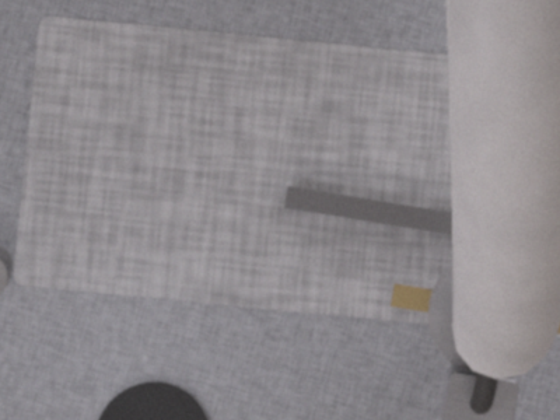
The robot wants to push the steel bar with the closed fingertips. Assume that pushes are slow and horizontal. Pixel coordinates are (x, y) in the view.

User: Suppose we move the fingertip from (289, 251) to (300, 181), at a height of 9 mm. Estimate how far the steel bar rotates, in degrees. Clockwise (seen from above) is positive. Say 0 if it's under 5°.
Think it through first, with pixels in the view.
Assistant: In the view, it goes mostly up.
The center of mass is at (403, 215).
The push's line passes left of the center of mass.
Pushing up, left of the center of mass, turns it clockwise.
Answer: 13
